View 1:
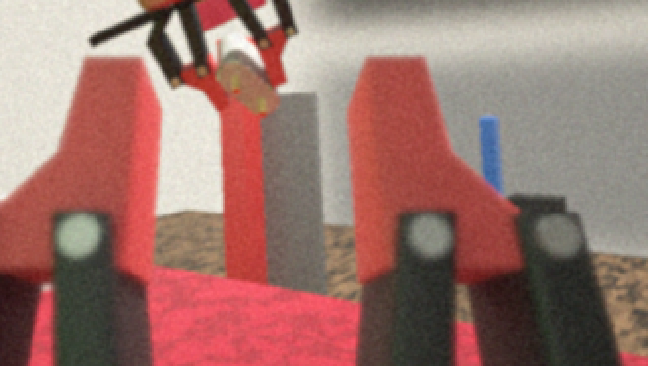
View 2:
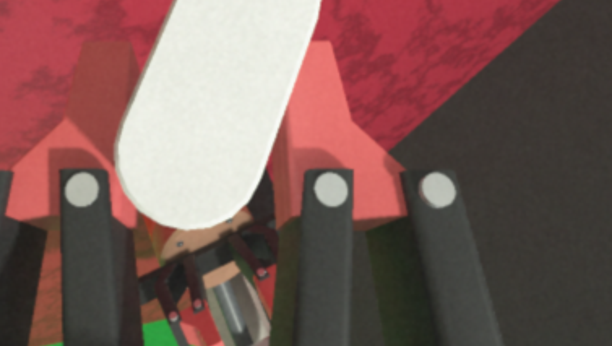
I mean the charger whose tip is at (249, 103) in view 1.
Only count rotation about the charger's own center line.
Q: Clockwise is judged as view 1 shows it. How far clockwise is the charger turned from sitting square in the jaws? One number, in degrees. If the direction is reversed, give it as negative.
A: -22
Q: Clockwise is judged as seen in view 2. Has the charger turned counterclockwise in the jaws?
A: No
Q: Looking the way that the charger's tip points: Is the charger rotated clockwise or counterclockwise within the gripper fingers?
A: Clockwise
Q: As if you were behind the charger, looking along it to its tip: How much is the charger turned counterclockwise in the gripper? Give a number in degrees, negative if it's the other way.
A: -22
